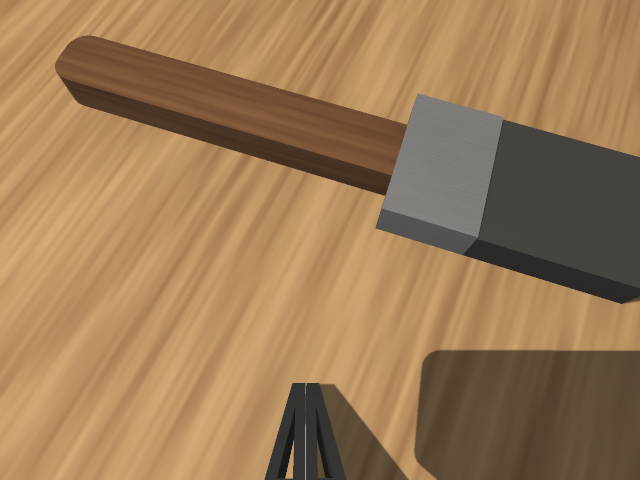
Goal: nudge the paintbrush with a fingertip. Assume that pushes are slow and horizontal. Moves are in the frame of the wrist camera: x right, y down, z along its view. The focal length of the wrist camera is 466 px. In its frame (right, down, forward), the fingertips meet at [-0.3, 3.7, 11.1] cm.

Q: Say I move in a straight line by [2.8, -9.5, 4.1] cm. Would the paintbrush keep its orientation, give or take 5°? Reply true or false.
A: false
